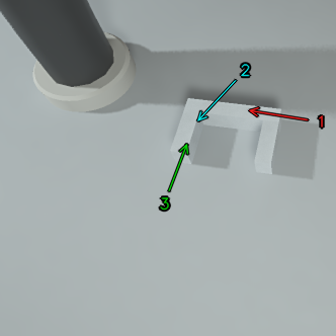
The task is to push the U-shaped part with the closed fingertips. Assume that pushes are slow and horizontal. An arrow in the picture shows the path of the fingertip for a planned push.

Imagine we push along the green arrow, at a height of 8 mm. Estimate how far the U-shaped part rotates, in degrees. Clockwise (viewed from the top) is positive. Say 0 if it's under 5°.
17
